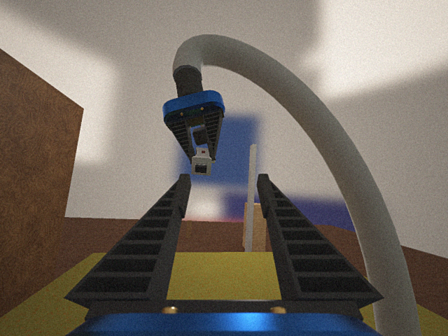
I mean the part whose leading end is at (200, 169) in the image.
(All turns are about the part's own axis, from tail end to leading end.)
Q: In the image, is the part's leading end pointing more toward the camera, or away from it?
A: toward

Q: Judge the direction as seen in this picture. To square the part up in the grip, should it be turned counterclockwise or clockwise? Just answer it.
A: counterclockwise
